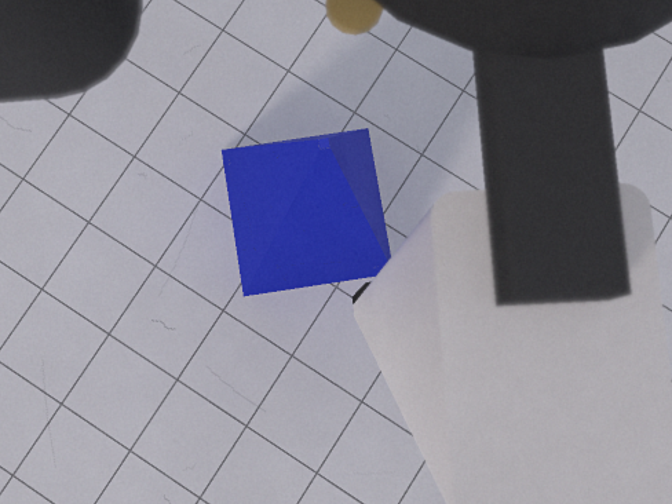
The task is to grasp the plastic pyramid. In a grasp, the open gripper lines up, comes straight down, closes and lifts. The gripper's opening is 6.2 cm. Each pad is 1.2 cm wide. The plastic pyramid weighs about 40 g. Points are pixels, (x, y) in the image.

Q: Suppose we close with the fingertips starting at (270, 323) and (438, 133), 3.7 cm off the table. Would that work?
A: No.
